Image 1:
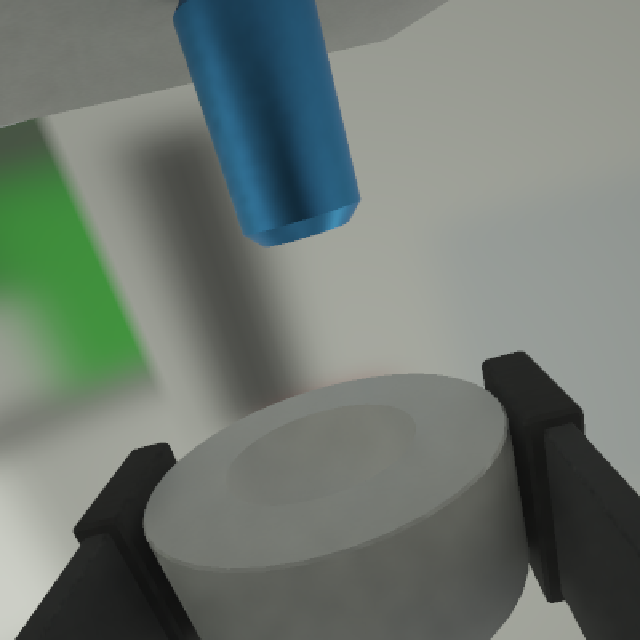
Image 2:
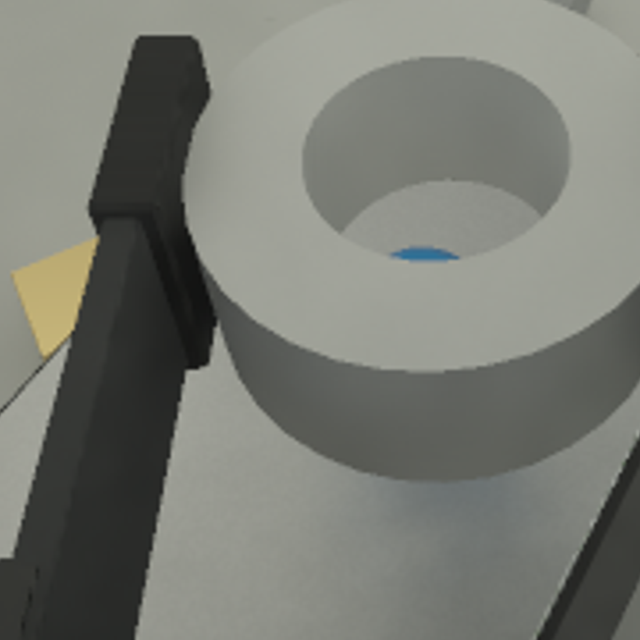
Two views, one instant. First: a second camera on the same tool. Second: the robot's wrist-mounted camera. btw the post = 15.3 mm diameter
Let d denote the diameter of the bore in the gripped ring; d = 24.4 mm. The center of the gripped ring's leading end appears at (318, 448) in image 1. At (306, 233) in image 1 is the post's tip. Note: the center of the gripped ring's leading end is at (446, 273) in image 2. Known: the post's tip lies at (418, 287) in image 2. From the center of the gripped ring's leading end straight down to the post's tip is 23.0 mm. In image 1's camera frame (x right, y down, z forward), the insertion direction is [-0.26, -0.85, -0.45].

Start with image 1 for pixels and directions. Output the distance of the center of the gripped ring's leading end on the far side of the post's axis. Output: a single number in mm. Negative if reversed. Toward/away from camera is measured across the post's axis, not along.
-13.4
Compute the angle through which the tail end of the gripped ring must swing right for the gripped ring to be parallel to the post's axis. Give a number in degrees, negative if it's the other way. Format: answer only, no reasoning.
-1
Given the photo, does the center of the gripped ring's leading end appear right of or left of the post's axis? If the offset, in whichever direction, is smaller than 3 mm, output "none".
left
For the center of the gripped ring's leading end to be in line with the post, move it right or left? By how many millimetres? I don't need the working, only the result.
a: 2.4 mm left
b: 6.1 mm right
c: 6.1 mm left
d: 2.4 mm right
b
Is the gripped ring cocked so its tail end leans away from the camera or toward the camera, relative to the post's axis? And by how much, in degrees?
0°
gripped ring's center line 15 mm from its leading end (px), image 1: (351, 544)
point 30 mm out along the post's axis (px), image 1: (363, 441)
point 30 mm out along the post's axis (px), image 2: (404, 124)
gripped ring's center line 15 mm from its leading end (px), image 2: (438, 179)
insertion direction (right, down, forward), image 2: [-0.01, 0.70, 0.72]
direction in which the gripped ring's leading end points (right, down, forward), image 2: [0.01, 0.70, 0.72]
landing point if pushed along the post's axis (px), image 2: (452, 390)
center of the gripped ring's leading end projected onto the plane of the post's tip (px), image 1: (257, 258)
